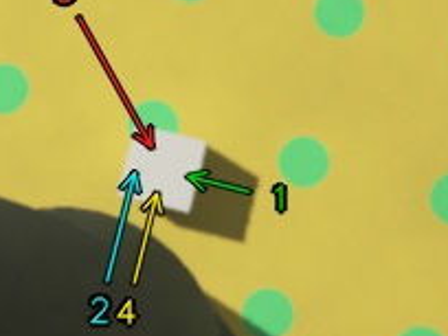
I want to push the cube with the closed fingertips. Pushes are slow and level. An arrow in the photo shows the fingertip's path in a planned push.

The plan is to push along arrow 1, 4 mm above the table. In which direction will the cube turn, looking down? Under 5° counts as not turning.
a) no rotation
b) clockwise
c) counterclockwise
a
